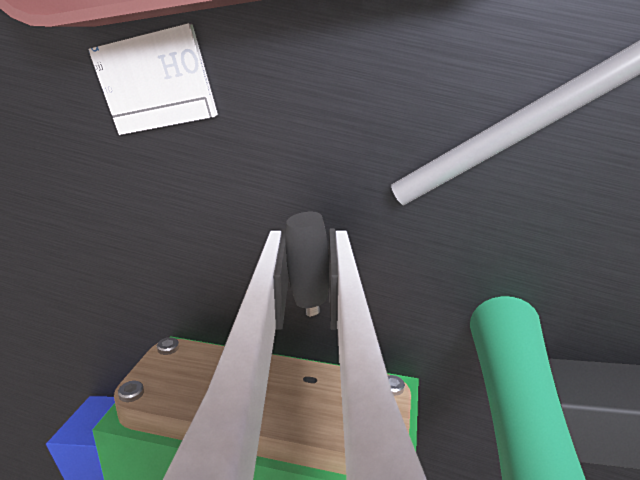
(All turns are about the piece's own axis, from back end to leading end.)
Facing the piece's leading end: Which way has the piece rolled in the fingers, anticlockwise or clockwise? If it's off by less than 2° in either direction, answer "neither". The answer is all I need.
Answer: Clockwise
